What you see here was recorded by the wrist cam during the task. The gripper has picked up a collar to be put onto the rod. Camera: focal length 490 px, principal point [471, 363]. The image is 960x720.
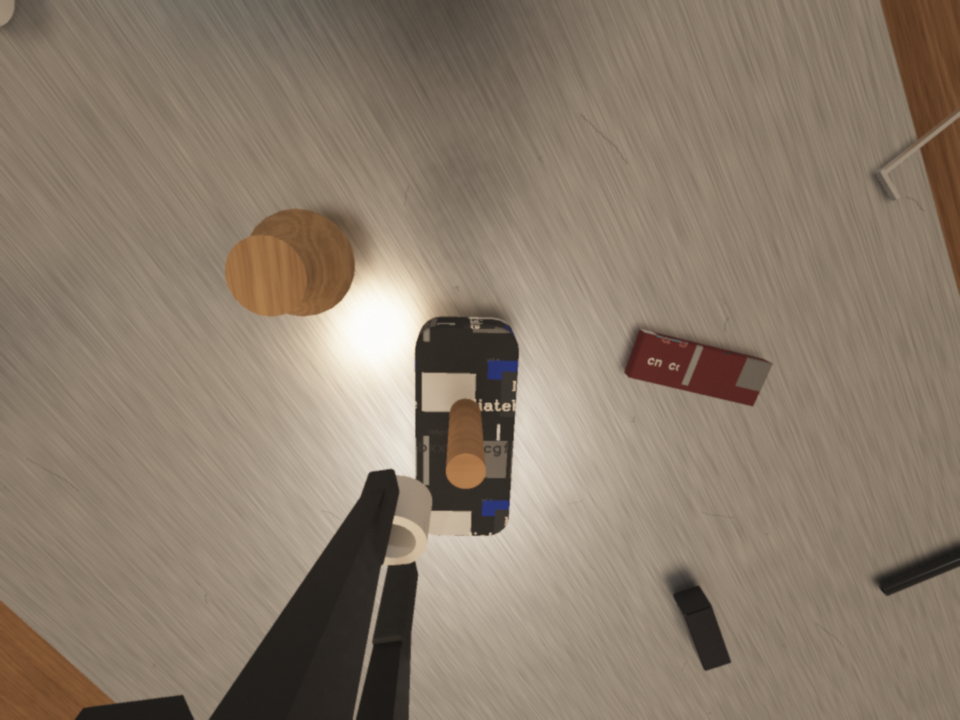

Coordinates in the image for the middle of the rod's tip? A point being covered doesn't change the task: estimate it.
[465, 471]

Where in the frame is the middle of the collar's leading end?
[400, 499]

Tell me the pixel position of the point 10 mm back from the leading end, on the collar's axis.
[395, 520]

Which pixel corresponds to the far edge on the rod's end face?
[463, 488]

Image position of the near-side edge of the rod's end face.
[468, 453]

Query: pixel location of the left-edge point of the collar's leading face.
[367, 496]

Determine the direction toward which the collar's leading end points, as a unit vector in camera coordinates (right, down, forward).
[0.02, -0.48, 0.88]

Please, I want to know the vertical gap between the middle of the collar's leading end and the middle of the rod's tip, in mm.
9.6

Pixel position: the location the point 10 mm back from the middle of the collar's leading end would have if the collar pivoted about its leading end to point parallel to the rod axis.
[396, 516]

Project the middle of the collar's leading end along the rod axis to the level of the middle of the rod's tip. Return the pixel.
[403, 484]

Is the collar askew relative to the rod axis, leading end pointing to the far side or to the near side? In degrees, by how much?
11 degrees to the near side

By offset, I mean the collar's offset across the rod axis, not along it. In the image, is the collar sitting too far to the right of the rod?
No

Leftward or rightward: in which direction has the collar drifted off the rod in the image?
Leftward

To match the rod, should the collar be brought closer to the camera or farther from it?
Closer

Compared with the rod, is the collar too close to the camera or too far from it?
Too far

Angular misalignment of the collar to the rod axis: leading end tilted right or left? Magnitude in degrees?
1 degree right
